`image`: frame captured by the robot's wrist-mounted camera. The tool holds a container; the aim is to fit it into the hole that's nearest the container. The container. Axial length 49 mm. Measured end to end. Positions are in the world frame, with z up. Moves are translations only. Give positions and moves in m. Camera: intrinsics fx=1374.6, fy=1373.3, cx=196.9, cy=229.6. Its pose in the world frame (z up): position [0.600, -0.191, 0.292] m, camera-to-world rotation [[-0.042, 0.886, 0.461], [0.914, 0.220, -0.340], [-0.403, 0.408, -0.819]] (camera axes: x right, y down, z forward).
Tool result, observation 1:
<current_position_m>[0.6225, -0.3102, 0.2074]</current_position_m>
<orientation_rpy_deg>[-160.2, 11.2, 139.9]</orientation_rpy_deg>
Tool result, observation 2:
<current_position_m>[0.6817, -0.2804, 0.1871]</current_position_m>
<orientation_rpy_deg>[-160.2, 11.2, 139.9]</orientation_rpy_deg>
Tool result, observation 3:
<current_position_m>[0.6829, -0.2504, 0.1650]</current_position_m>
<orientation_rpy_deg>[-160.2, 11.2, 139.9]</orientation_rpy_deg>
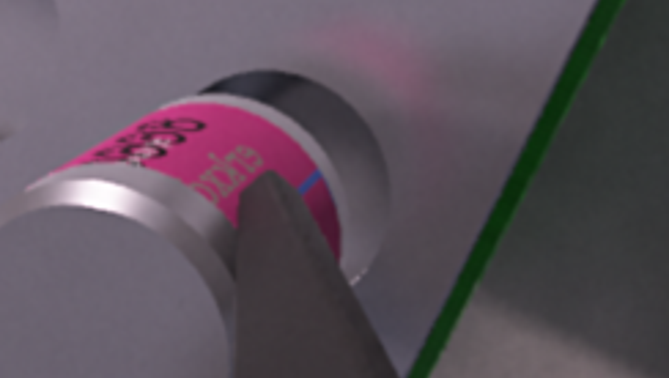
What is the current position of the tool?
[0.6829, -0.2504, 0.1650]

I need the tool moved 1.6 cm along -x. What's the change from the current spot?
[-0.0160, 0.0000, 0.0000]

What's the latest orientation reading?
[-160.2, 11.2, 139.9]

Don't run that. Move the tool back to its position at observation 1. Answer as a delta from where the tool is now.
[-0.0604, -0.0598, 0.0424]

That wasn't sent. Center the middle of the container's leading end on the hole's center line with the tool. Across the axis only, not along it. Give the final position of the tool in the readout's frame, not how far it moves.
[0.6835, -0.2500, 0.1651]
